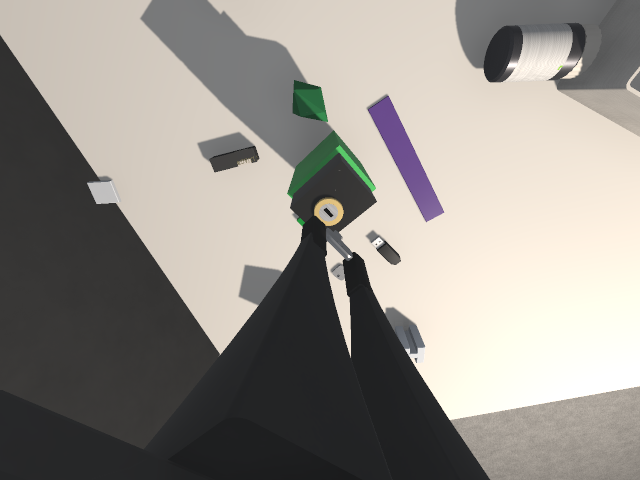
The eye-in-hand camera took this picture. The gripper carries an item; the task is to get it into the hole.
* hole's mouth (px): (328, 212)
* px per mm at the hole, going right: 1.4
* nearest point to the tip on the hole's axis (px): (329, 224)
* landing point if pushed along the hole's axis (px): (336, 221)

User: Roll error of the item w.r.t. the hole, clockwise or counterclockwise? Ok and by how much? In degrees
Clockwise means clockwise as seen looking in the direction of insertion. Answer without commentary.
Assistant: counterclockwise, 3°

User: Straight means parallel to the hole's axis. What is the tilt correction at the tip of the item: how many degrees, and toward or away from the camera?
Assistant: 18° toward the camera

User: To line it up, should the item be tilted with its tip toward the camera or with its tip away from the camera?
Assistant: Tilt it 18° with its tip toward the camera.

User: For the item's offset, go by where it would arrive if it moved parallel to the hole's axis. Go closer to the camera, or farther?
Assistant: Closer.

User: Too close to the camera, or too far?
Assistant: Too far.

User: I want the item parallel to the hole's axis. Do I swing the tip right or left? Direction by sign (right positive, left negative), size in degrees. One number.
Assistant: -2

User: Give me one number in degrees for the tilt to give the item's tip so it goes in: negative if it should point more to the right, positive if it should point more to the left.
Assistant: +2°
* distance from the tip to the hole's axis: 0.89 cm
